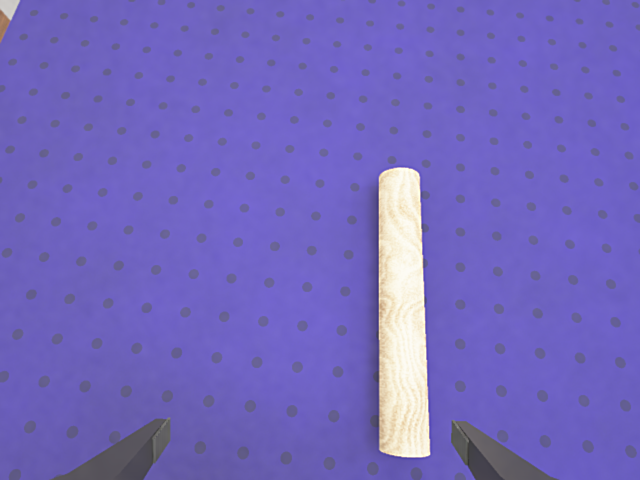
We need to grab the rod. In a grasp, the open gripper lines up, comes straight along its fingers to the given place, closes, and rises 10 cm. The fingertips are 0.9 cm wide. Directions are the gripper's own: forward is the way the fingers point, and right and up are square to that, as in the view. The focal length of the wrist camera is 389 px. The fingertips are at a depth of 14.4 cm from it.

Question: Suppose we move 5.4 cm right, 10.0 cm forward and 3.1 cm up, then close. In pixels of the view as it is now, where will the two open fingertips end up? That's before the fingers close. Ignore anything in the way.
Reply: (317, 297) and (482, 299)

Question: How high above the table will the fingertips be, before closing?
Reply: 1.4 cm

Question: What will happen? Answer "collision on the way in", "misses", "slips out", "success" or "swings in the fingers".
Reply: success

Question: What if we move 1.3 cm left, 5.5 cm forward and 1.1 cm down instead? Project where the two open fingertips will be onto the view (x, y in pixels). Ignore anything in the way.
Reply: (185, 392) and (388, 394)

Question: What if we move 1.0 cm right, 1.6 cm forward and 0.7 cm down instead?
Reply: (209, 425) and (461, 427)
